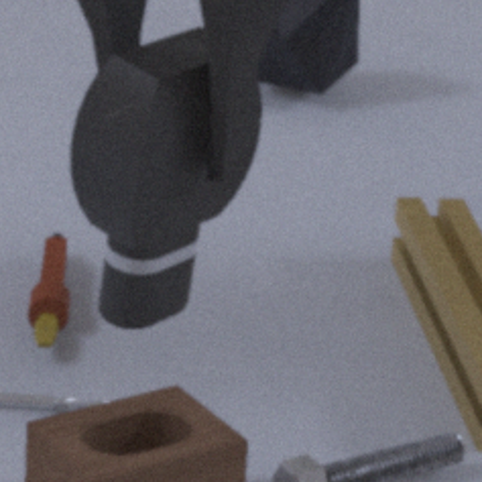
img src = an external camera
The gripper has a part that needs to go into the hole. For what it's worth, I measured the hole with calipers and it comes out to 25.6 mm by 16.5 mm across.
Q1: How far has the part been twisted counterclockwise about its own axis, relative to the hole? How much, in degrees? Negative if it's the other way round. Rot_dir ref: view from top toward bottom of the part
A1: 15

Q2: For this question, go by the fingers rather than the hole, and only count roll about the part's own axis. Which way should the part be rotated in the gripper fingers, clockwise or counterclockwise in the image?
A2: Counterclockwise

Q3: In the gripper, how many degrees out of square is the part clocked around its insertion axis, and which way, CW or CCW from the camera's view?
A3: 6° CW

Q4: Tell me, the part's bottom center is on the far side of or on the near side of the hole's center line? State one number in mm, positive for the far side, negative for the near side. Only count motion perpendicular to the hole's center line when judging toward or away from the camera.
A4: 1

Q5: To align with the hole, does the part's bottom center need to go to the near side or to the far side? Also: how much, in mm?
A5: Near side, 1 mm

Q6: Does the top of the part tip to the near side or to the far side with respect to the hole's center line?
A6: Near side

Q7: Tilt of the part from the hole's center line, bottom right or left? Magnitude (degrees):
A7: Left, 4°

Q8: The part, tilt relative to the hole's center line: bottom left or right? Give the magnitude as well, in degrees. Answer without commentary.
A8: Left, 4°
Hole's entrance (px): (137,430)
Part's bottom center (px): (143,307)
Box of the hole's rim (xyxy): [82, 408, 192, 452]
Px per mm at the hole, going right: 4.5
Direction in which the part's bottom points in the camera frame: [-0.19, 0.86, 0.47]
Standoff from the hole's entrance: 30 mm
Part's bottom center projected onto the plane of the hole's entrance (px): (137,427)
